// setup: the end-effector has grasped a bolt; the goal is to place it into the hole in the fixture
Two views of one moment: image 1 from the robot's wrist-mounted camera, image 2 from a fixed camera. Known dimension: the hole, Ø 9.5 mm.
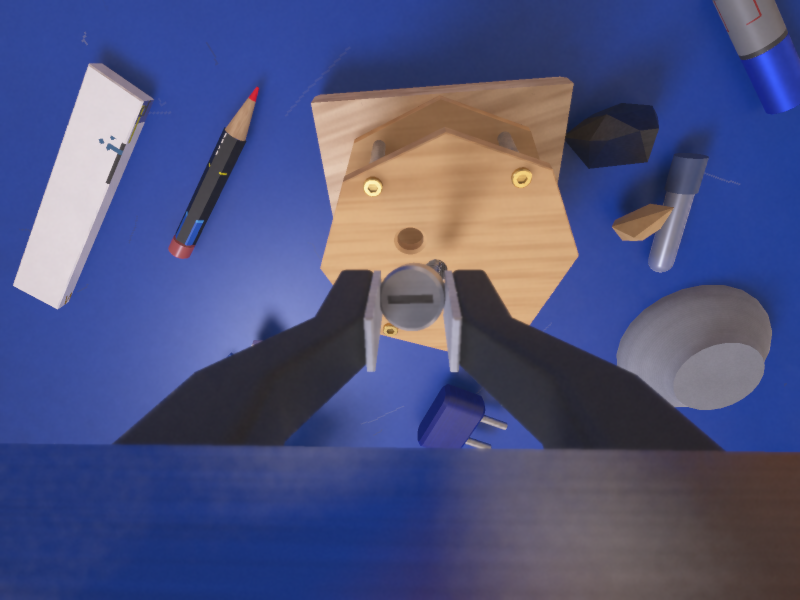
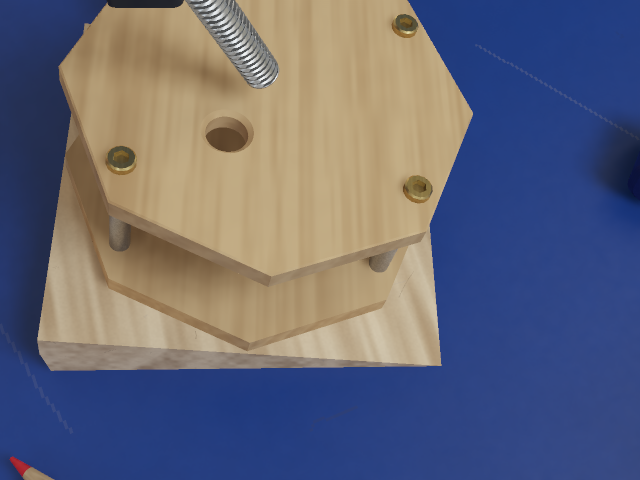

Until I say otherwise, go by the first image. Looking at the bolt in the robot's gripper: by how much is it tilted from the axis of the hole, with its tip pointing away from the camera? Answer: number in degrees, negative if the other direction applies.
29.4
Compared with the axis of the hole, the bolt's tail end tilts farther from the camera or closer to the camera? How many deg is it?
29.4° closer
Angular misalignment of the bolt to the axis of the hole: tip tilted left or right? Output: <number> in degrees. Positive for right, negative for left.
7.9
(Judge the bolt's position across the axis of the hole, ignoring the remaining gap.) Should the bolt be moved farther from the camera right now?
No
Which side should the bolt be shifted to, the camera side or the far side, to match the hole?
The camera side, 6.1 mm.
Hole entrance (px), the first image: (410, 240)
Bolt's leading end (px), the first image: (436, 270)
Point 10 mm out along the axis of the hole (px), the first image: (410, 256)
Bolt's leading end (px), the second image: (263, 73)
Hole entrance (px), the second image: (227, 131)
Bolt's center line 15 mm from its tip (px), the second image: (235, 35)
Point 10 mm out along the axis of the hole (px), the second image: (232, 102)
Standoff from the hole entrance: 0.99 cm
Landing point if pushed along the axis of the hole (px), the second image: (256, 102)
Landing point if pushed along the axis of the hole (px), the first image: (435, 254)
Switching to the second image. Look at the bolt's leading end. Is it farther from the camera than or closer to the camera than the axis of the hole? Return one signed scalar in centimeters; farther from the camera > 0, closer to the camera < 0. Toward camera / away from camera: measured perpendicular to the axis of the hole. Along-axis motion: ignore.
0.95
